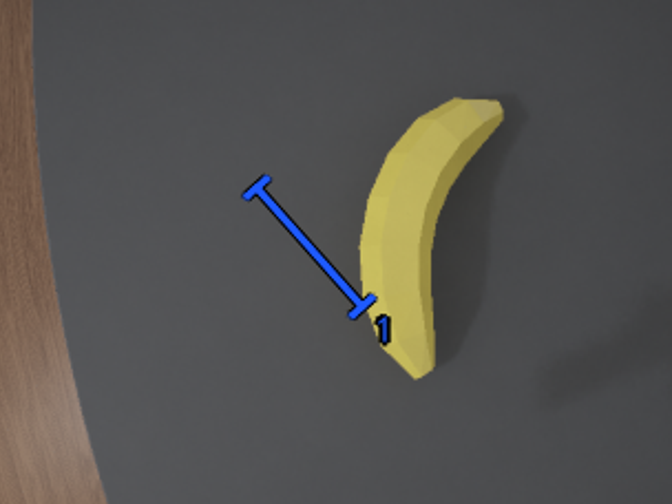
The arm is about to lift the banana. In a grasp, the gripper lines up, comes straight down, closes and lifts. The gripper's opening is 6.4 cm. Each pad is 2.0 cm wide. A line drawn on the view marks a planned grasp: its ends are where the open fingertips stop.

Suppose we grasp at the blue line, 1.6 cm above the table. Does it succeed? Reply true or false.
false
